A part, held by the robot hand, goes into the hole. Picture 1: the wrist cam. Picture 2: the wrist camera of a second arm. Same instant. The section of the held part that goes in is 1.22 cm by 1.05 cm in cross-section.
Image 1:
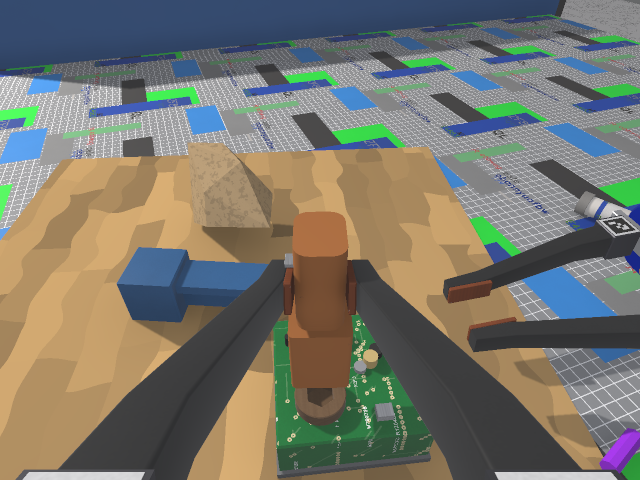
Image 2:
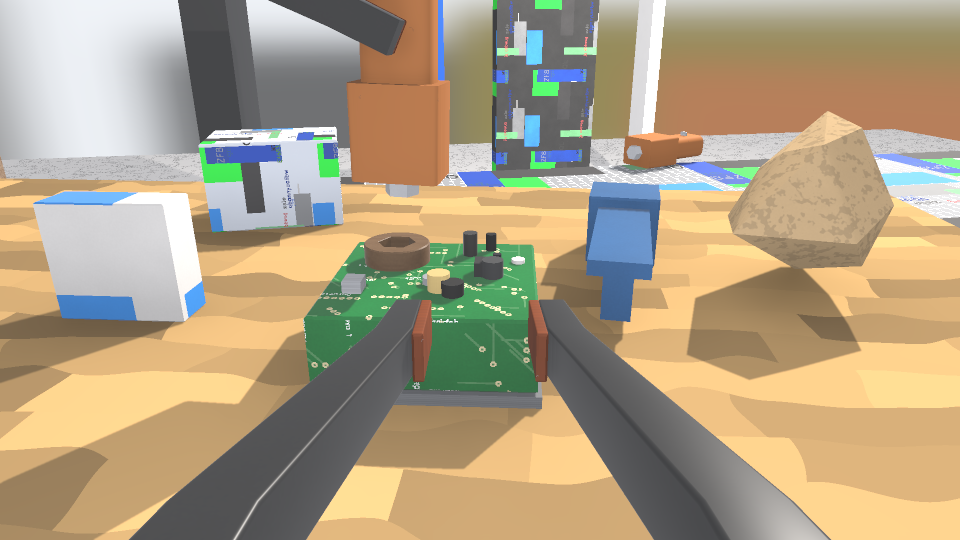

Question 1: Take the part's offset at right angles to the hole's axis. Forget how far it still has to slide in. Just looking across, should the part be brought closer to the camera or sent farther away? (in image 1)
closer
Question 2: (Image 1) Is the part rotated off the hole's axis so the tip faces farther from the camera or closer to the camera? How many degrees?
1.5 degrees closer
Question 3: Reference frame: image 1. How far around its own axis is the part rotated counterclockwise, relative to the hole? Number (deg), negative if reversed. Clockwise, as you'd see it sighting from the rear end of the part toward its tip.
-5.2
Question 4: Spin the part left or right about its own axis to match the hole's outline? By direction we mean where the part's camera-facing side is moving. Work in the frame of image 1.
right
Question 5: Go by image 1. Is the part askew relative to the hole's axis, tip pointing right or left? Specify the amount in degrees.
0.1 degrees right
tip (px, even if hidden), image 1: [319, 365]
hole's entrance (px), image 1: [320, 393]
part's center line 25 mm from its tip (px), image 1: [319, 328]
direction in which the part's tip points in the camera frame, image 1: [0.00, 0.78, 0.63]
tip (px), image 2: [402, 193]
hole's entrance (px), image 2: [396, 241]
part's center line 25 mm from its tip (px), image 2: [400, 121]
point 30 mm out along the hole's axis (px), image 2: [392, 160]
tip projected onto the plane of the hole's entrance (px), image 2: [404, 241]
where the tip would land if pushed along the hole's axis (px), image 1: [319, 387]
